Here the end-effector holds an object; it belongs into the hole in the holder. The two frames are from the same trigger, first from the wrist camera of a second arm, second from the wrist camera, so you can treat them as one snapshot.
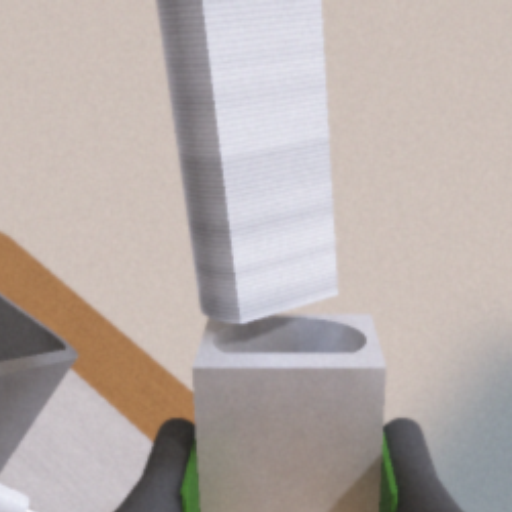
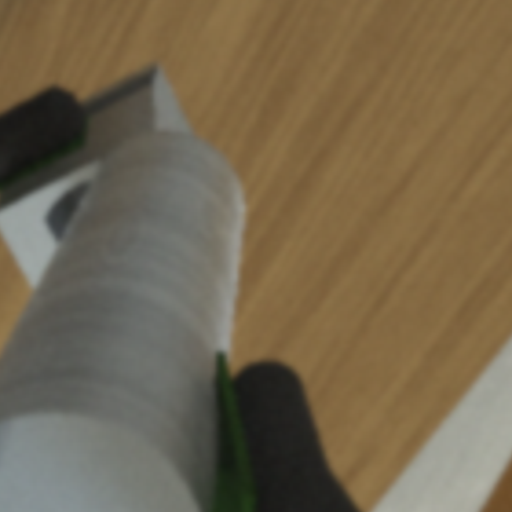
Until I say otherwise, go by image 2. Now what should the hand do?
Swing the object's back end 5 degrees right and 3 degrees away from the camera, pivoting on its tip. Twist it 34 degrees clockwise, as seen from its back end. Move the object 6.7 mm left and 6.9 mm away from the camera. Then slide it straight in.
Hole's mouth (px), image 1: (289, 338)
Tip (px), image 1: (268, 300)
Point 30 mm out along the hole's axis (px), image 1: (289, 99)
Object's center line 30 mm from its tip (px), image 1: (246, 72)
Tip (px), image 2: (166, 209)
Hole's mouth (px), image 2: (115, 253)
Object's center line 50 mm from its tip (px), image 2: (129, 327)
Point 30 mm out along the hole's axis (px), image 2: (111, 333)
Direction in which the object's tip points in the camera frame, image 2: [0.10, -0.42, 0.90]
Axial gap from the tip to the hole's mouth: 3.0 mm
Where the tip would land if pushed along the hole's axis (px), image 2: (165, 202)
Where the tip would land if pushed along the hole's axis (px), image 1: (269, 320)
